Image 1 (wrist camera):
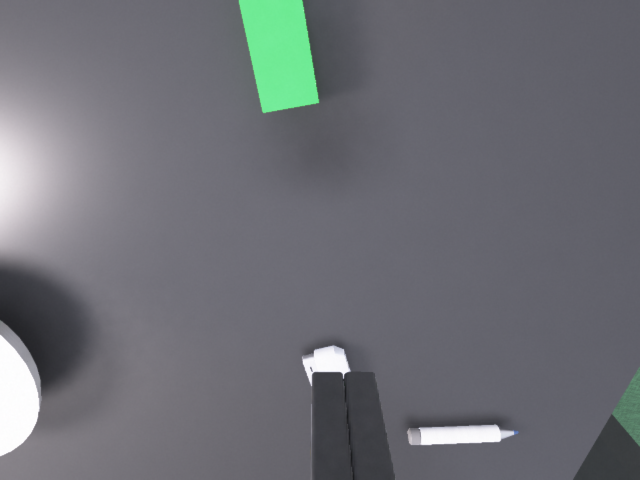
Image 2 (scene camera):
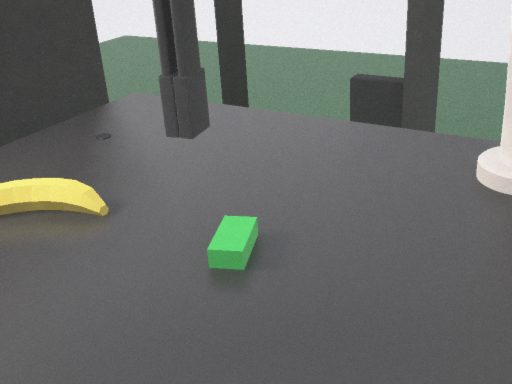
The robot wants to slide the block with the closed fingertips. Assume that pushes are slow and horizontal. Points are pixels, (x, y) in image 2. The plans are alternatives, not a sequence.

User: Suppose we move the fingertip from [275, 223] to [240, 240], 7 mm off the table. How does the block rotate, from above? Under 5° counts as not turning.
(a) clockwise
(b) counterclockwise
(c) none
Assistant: b

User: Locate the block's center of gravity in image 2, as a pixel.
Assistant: [233, 241]

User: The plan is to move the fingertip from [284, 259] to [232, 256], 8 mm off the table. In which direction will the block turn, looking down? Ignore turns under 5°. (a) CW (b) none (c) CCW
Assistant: a

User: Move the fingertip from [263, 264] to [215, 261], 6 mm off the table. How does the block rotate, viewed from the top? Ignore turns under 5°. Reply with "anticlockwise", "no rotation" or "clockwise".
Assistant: clockwise

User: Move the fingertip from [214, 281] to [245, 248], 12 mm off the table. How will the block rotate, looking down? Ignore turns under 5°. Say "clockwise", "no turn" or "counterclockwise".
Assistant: counterclockwise

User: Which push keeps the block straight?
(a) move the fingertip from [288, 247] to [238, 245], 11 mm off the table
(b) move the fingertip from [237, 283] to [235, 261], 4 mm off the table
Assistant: (b)
